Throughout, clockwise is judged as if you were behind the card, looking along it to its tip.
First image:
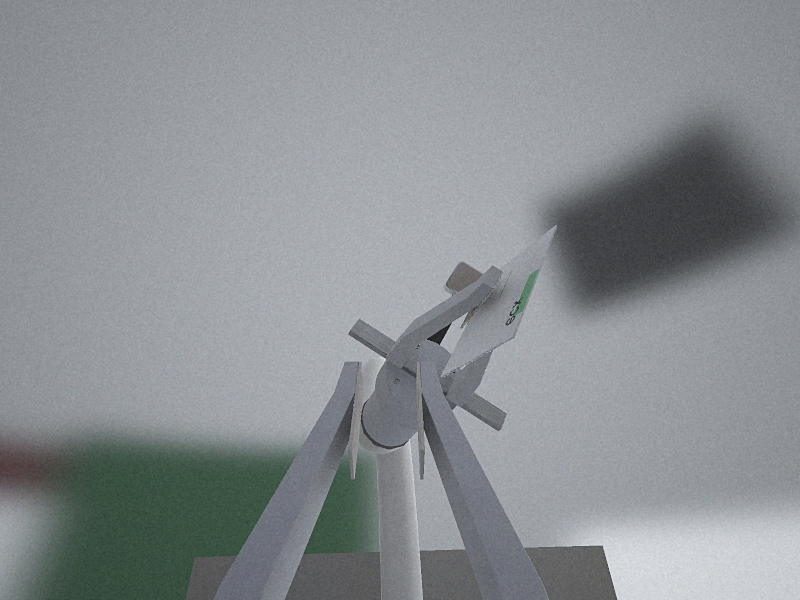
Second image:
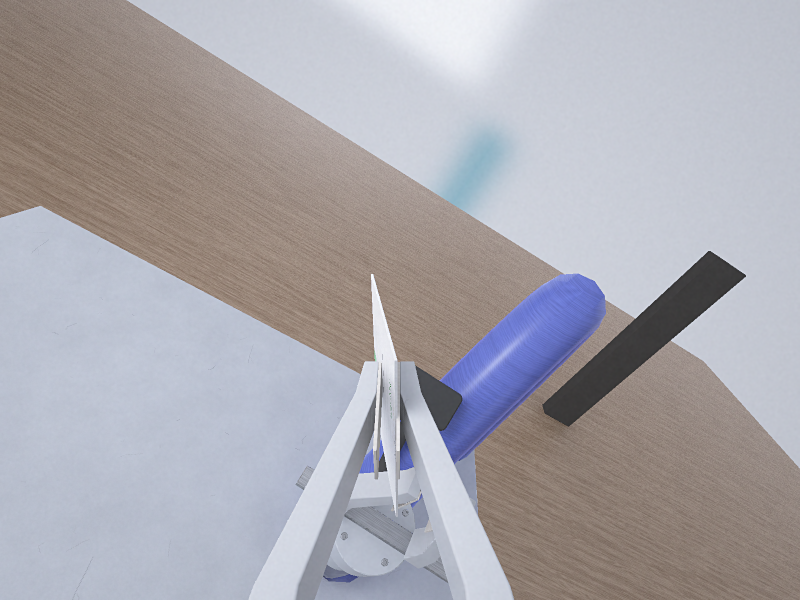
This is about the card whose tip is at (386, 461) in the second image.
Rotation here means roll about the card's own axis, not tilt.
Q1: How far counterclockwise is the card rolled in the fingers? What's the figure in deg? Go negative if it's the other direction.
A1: 11.0
